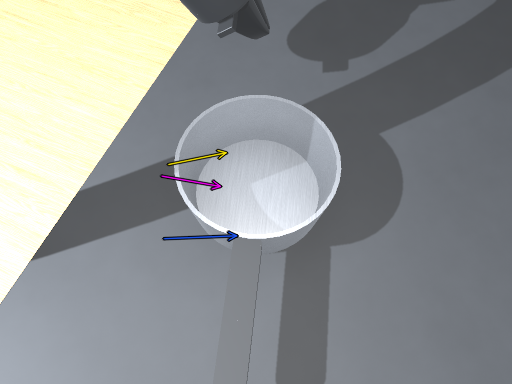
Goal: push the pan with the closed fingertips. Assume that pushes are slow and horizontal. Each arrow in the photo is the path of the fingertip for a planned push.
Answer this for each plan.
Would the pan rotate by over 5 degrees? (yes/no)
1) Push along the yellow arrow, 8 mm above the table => yes
